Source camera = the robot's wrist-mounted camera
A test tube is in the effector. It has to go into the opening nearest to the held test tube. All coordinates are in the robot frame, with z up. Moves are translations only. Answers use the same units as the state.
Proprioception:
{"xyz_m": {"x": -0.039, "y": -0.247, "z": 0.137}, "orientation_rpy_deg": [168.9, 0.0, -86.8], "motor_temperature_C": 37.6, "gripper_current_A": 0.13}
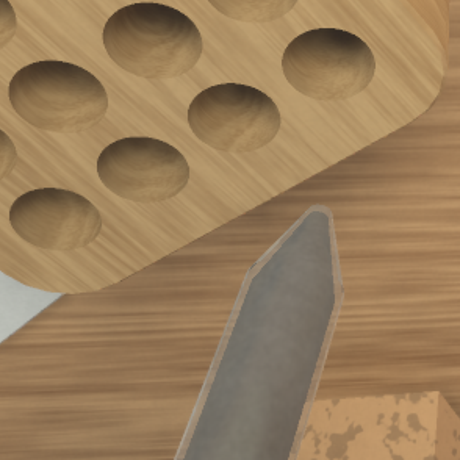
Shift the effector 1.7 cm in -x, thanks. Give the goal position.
{"x": -0.056, "y": -0.247, "z": 0.137}
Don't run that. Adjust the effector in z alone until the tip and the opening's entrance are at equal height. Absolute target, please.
{"x": -0.039, "y": -0.247, "z": 0.114}
